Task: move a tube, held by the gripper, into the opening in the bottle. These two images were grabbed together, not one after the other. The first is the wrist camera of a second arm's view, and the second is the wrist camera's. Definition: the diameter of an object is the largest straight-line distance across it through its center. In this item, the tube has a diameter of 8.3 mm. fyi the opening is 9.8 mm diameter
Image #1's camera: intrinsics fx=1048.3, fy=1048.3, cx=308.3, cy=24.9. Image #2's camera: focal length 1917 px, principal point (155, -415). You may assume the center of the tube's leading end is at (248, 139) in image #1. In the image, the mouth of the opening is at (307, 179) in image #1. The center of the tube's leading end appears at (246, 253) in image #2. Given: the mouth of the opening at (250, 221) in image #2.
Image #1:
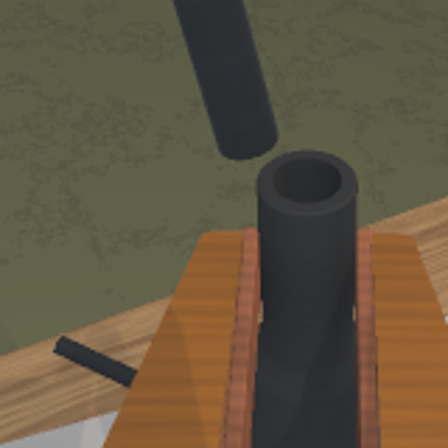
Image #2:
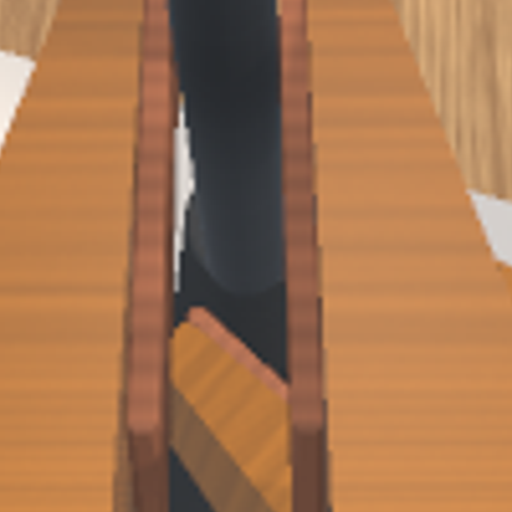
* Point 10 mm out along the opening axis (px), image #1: (306, 122)
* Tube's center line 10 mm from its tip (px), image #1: (230, 78)
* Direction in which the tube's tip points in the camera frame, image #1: [0.19, 0.83, 0.52]
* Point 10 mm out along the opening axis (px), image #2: (258, 176)
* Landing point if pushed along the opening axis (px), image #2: (238, 299)
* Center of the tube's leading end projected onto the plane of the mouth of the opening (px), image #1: (251, 200)
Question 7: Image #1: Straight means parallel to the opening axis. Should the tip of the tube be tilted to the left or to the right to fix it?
The tip should be tilted to the left.
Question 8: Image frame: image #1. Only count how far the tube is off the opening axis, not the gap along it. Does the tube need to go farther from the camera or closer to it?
Farther from the camera, by 4.1 mm.
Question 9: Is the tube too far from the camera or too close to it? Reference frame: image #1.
Too close to the camera, by 4.1 mm.
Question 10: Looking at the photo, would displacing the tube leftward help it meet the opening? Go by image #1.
No
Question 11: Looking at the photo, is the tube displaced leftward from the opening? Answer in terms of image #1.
Yes
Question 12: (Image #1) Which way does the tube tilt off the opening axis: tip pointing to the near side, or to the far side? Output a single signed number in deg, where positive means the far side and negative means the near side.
0
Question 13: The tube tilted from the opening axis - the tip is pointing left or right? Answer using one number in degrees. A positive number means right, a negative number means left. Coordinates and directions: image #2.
5
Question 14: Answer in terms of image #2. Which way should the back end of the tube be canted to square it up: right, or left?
It should be canted right.
